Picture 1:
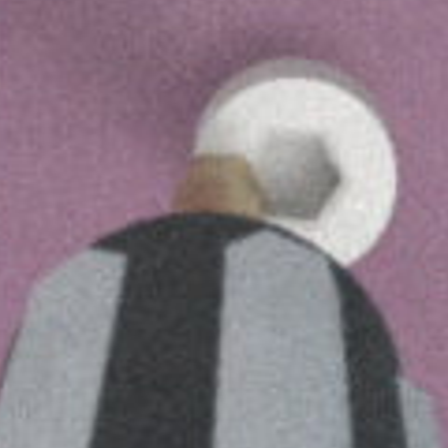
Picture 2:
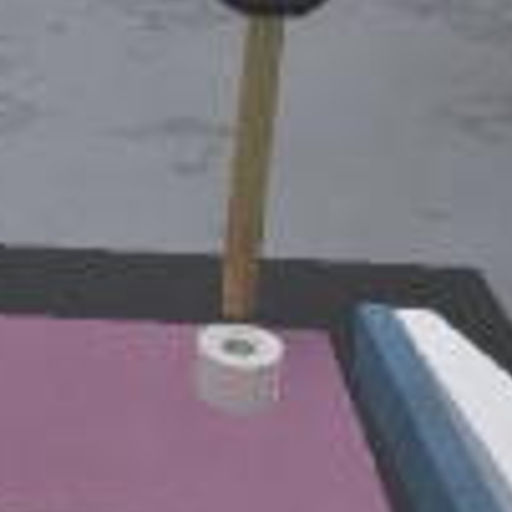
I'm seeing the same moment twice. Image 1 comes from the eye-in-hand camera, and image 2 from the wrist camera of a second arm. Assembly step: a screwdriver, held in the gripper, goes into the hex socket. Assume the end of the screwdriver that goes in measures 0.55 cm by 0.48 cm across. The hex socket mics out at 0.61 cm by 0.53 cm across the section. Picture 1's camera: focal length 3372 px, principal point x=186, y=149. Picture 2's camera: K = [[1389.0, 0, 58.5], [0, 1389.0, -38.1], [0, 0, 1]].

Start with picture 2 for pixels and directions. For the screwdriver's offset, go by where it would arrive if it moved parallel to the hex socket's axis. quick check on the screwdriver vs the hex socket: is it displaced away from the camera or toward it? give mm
away from the camera, 4.4 mm
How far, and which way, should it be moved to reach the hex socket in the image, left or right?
0.9 mm right
